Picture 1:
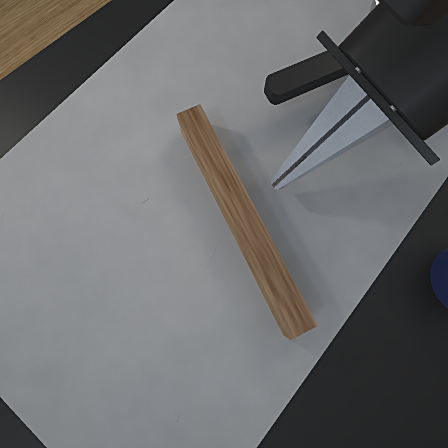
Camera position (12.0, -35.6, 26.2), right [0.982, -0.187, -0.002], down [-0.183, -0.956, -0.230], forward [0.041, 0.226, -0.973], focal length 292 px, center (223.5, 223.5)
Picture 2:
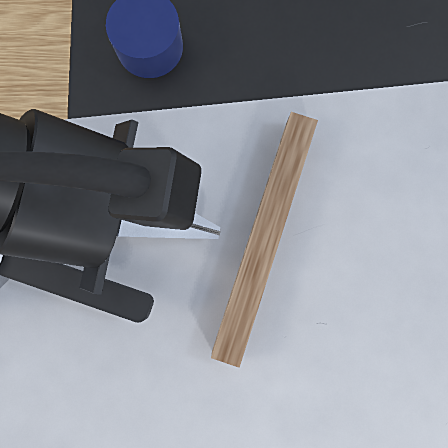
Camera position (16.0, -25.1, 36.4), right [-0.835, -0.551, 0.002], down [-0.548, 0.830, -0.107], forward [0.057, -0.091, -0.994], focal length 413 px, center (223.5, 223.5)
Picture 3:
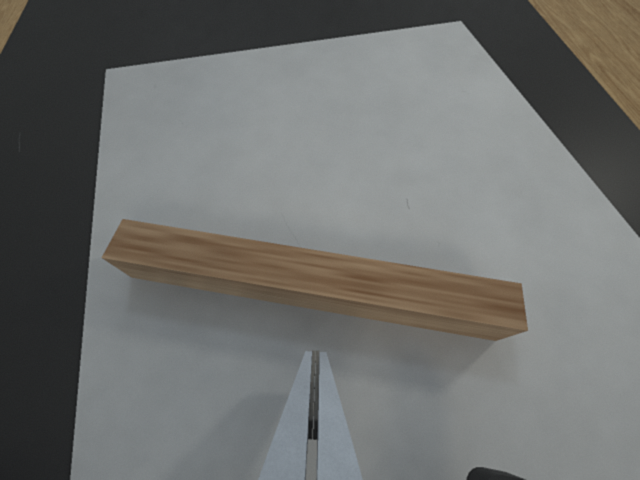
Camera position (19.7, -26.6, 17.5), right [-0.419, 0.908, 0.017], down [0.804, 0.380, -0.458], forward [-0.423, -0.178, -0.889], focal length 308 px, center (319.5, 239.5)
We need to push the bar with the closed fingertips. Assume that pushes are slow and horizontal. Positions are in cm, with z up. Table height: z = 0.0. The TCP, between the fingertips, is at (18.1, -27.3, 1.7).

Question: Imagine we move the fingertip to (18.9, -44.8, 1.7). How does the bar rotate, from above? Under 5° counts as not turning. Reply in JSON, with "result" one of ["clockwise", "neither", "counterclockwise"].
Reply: {"result": "neither"}
